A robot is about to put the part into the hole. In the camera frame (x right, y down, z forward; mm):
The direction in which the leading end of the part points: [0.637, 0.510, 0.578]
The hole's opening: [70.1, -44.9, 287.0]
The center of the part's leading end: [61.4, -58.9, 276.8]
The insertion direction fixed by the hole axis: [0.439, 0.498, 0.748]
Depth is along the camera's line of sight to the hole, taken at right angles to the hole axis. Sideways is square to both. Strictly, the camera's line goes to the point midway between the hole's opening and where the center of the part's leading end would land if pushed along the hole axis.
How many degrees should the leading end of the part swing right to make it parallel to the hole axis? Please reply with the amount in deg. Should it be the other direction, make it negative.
-13
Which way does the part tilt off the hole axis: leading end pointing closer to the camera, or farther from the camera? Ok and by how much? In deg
closer, 8 degrees
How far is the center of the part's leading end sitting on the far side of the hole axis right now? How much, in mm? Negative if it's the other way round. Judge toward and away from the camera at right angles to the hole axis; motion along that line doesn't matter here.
6
